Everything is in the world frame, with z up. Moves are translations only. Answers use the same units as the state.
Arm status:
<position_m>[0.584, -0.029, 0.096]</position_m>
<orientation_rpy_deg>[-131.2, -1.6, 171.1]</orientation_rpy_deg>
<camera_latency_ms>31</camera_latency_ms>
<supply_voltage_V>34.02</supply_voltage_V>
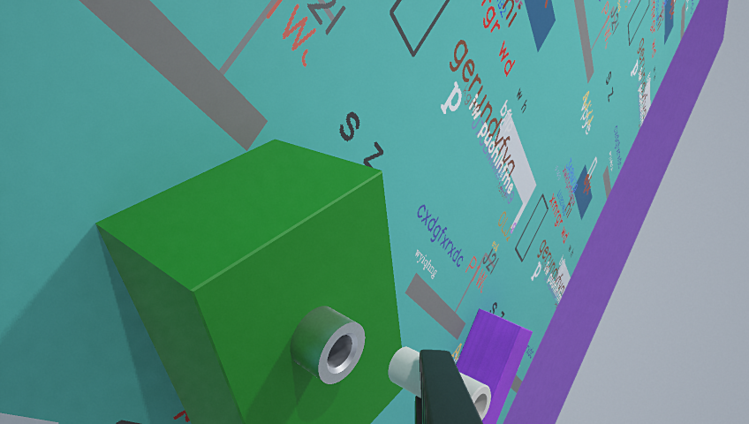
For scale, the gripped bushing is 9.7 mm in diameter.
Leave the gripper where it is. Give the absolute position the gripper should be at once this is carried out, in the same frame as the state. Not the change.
[0.584, -0.029, 0.096]
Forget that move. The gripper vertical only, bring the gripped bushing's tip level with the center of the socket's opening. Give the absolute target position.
[0.584, -0.029, 0.075]
